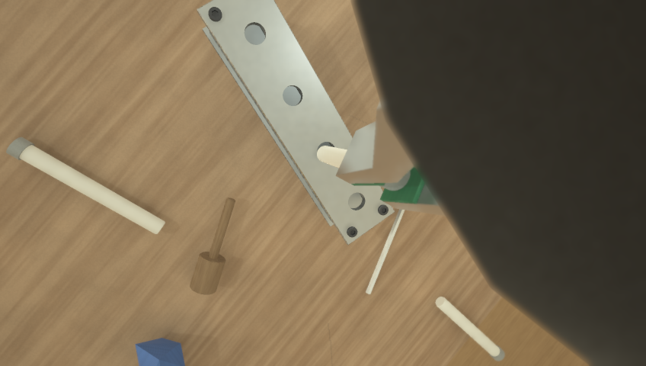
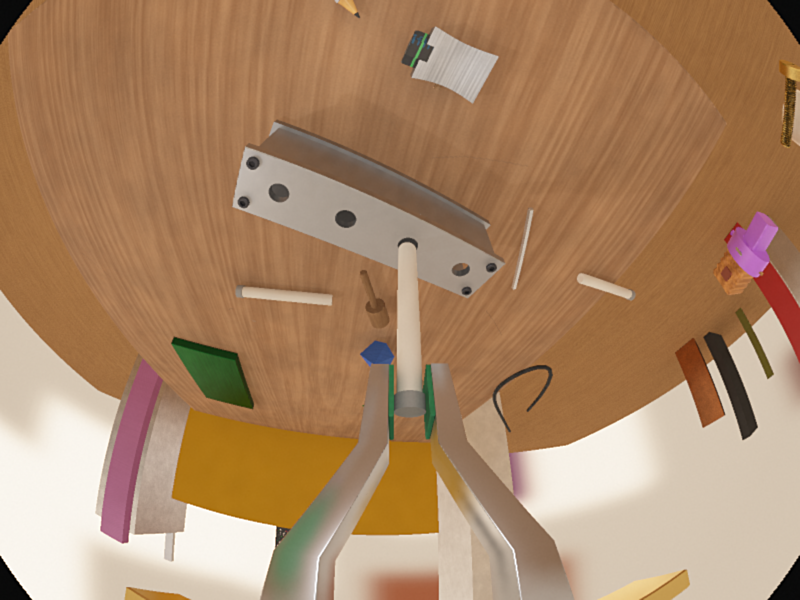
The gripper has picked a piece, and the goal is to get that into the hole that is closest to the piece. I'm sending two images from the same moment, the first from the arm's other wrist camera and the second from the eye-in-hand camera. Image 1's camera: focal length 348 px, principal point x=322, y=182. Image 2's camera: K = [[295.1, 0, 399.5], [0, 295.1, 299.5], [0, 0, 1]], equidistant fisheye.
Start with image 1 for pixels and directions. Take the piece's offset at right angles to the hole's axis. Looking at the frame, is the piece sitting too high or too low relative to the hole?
Too low
